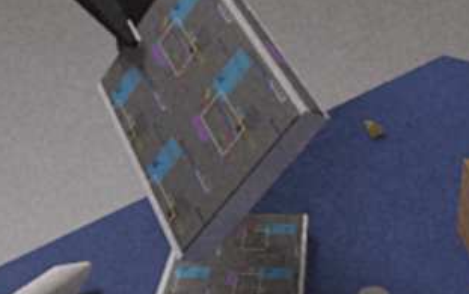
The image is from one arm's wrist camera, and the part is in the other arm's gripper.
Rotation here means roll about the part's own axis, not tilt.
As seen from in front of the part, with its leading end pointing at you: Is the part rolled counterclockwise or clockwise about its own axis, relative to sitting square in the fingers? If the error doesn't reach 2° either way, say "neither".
Clockwise
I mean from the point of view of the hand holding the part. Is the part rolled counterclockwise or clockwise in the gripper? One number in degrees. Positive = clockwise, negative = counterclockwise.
-30
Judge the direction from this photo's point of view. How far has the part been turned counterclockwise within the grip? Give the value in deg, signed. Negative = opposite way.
-30
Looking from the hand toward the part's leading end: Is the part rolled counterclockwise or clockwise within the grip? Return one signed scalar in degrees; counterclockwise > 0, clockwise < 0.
30
